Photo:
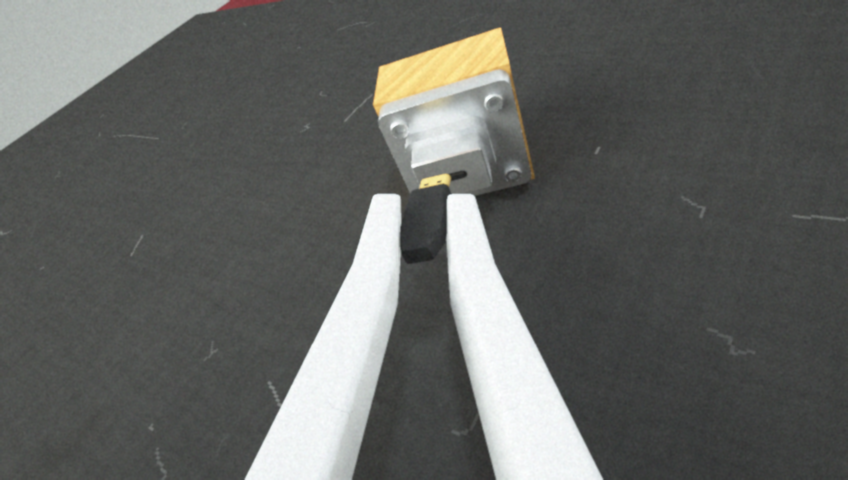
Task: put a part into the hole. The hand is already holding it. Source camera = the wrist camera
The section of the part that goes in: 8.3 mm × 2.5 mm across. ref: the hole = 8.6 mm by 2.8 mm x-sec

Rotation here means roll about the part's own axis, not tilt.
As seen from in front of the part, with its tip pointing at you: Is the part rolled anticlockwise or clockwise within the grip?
clockwise
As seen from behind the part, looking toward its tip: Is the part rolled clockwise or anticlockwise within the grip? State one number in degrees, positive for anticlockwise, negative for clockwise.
21
